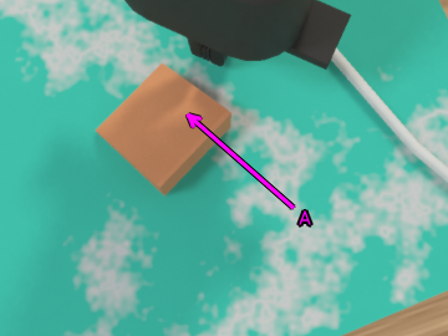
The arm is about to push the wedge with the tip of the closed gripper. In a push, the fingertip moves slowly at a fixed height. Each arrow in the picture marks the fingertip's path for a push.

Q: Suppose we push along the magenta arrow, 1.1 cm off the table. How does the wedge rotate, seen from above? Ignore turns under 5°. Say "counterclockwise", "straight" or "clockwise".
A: counterclockwise
